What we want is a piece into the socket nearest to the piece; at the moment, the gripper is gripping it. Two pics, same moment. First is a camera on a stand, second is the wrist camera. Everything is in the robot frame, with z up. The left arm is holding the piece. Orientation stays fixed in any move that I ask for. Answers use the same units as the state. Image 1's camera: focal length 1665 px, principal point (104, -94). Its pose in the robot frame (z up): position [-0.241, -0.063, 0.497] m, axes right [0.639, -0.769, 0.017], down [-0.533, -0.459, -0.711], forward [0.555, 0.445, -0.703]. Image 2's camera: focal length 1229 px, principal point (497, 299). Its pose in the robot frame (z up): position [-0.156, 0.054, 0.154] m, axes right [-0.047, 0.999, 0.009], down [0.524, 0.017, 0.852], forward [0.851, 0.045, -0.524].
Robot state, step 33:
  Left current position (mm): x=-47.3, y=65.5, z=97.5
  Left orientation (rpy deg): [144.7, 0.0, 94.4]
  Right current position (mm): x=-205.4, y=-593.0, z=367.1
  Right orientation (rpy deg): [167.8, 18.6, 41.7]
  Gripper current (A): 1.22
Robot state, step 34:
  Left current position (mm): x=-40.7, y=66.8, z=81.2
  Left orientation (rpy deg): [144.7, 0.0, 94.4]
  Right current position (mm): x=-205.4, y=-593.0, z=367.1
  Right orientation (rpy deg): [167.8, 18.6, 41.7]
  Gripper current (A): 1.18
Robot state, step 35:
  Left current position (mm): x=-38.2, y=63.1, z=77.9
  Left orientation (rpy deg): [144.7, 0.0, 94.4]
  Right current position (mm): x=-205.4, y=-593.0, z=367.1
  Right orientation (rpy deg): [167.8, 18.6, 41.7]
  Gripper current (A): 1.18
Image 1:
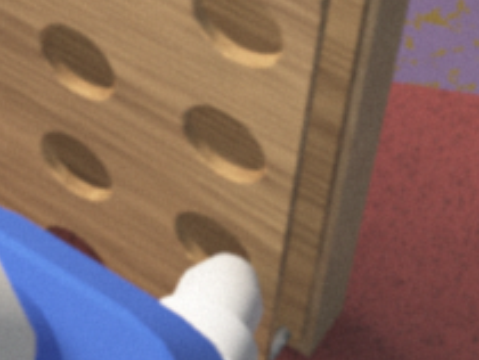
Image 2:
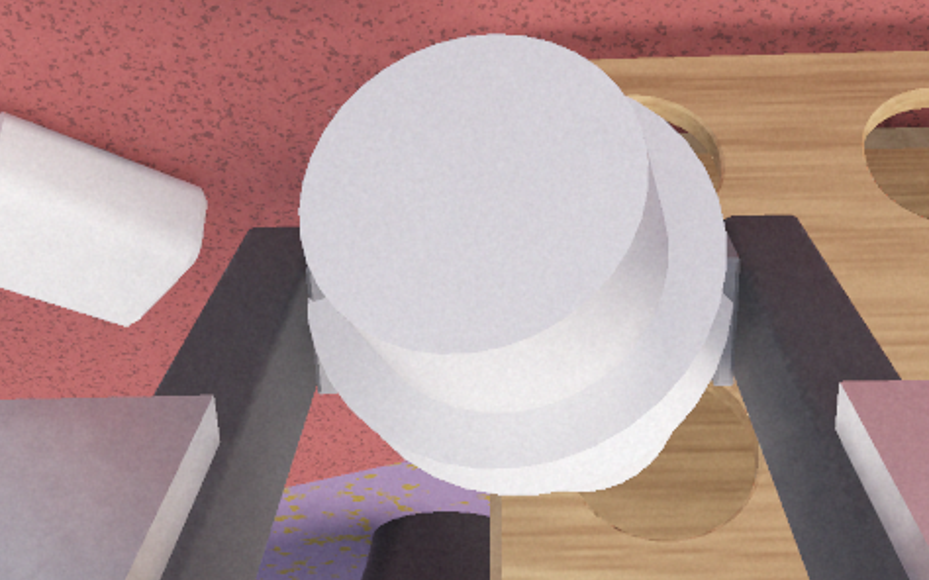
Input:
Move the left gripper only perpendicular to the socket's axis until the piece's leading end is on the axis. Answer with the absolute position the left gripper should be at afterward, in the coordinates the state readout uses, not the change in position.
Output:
x=-38.9, y=72.2, z=80.9
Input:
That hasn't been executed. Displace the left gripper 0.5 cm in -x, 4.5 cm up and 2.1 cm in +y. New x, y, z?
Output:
x=-43.2, y=84.1, z=122.9
